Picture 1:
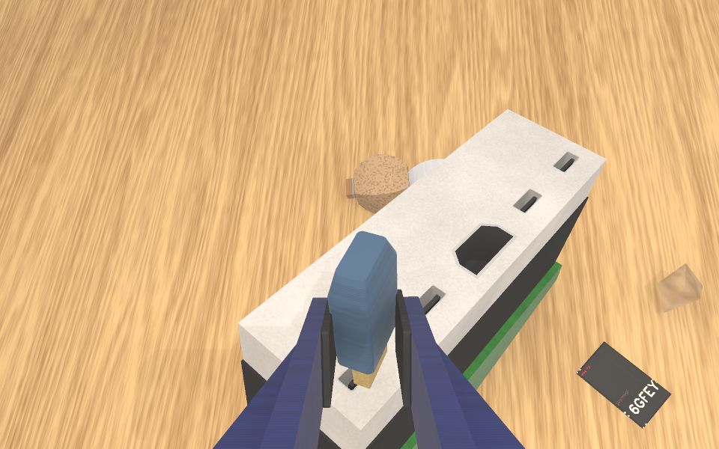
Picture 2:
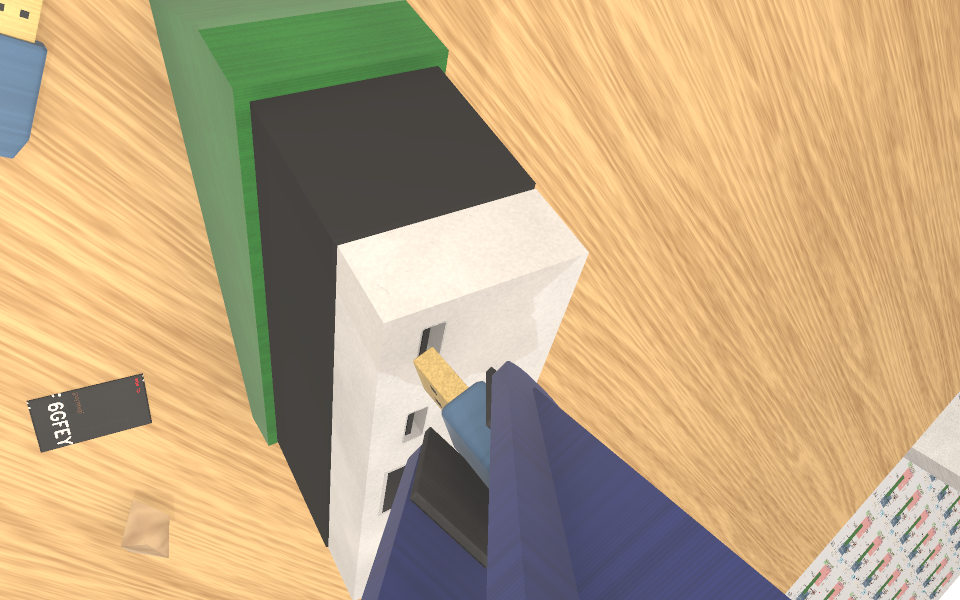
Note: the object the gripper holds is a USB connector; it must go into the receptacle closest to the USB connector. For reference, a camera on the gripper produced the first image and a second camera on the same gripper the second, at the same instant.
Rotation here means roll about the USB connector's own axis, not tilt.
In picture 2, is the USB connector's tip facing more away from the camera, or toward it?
Away

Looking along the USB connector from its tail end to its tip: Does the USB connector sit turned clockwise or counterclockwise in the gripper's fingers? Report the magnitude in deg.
Clockwise, 23°

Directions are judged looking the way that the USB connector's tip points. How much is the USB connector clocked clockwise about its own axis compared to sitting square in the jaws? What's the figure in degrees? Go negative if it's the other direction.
23

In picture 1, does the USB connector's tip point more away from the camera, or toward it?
Away

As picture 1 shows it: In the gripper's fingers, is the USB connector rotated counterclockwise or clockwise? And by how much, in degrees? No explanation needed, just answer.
Clockwise, 23°

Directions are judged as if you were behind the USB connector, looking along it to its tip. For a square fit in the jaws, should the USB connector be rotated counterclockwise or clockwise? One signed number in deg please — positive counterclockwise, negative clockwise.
23
